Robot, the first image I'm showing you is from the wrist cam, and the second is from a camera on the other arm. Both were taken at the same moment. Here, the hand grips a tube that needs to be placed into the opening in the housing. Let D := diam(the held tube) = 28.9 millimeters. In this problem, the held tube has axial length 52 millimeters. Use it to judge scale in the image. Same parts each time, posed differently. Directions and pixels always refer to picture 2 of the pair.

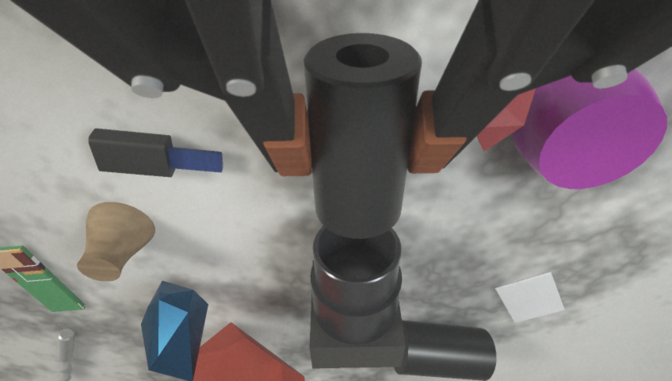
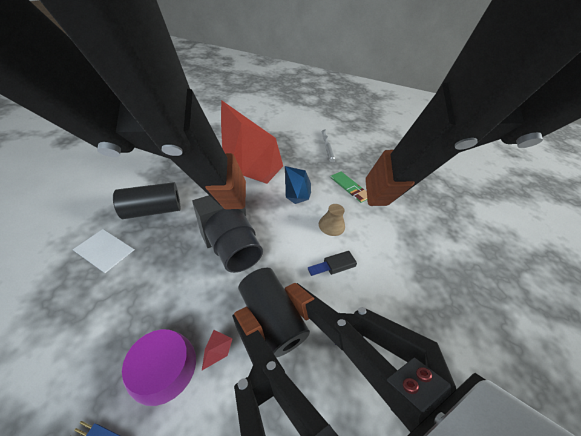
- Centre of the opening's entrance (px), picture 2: (244, 259)
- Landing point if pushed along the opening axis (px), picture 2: (244, 259)
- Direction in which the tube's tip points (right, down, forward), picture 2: [-0.50, -0.66, 0.56]

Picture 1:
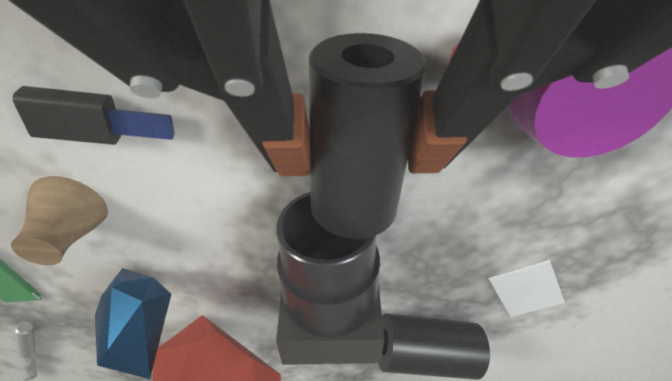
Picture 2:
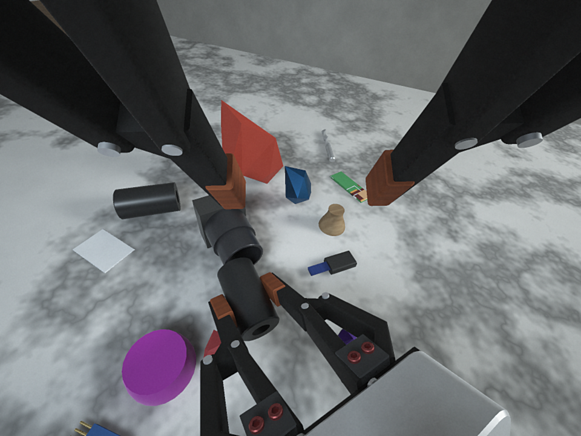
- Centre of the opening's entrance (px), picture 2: (244, 259)
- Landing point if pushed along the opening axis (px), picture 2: (234, 268)
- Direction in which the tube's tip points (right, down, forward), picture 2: [-0.46, -0.68, 0.58]

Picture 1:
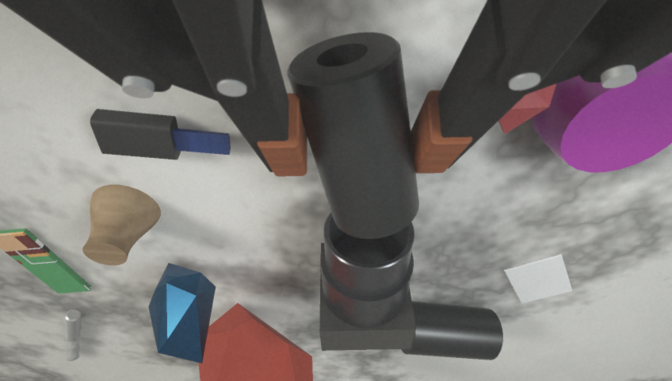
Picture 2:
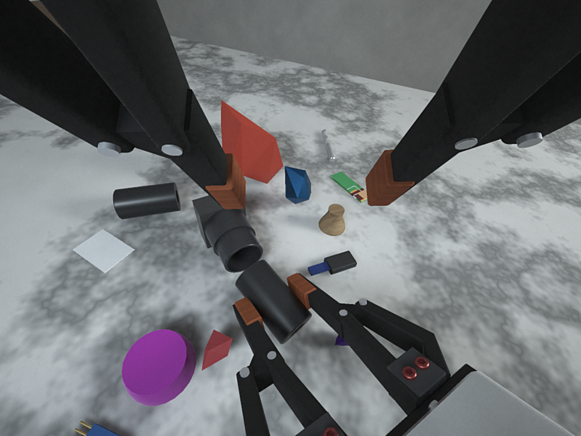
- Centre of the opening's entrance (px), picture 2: (244, 259)
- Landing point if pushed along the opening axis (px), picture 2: (243, 258)
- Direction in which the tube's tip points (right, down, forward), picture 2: [-0.65, -0.65, 0.38]

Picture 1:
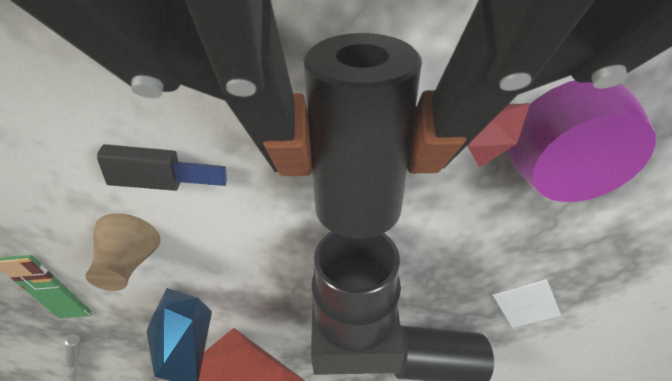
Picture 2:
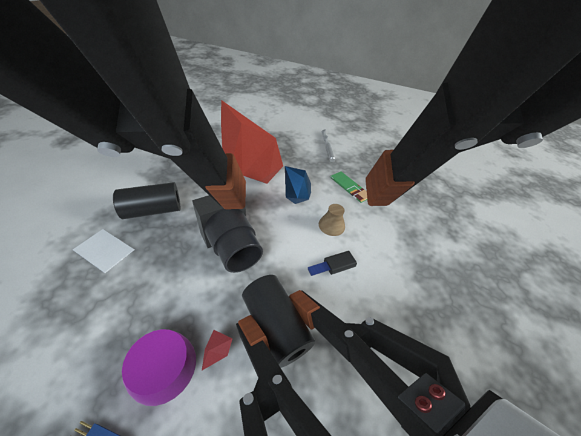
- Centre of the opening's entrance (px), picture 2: (244, 259)
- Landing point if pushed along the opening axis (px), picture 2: (244, 259)
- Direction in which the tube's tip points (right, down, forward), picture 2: [-0.50, -0.66, 0.56]
